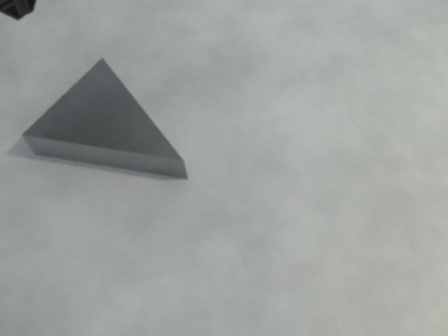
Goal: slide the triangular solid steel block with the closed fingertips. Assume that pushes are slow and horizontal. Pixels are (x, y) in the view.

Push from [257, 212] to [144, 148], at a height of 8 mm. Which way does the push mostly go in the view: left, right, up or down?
left

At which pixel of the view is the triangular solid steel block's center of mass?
[105, 125]

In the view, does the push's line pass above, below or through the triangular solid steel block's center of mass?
Through it

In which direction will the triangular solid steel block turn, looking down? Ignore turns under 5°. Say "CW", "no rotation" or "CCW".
no rotation
